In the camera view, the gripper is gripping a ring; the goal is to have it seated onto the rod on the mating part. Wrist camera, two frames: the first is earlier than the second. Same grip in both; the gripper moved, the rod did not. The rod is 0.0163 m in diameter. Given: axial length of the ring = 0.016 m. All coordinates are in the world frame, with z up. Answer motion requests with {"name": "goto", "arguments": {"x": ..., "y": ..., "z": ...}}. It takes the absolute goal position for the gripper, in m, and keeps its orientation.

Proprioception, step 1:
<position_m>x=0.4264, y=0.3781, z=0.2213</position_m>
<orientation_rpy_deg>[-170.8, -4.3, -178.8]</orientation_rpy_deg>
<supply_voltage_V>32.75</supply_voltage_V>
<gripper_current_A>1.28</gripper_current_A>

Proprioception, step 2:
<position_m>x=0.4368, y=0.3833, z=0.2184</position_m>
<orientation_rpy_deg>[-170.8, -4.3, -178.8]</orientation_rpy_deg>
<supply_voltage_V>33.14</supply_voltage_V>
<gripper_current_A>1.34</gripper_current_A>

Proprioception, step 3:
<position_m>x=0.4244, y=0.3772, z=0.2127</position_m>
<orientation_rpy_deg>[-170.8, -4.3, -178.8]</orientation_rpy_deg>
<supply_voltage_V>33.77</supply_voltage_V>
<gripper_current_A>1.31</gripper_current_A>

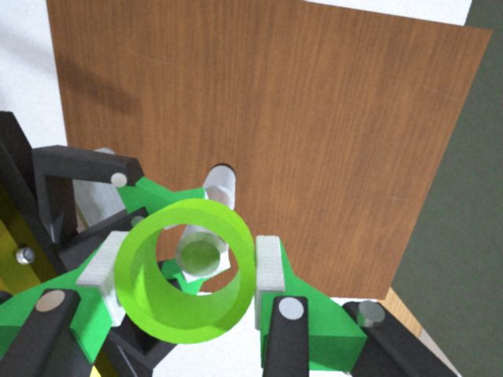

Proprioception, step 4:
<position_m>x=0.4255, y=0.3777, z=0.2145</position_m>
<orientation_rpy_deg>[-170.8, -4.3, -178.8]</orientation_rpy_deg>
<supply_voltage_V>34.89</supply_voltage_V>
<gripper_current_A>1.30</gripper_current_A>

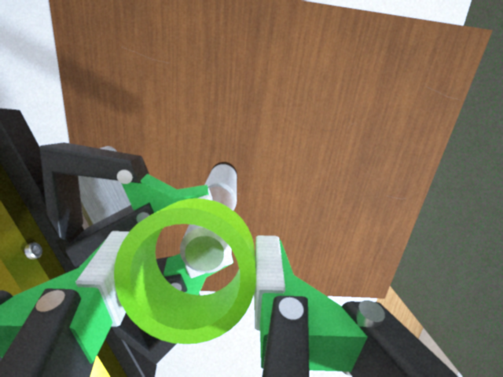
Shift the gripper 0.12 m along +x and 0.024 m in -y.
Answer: {"name": "goto", "arguments": {"x": 0.5455, "y": 0.3537, "z": 0.2145}}

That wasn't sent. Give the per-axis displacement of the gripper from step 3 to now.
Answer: x=0.0011, y=0.0005, z=0.0018

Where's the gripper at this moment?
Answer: x=0.4255, y=0.3777, z=0.2145

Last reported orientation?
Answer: [-170.8, -4.3, -178.8]
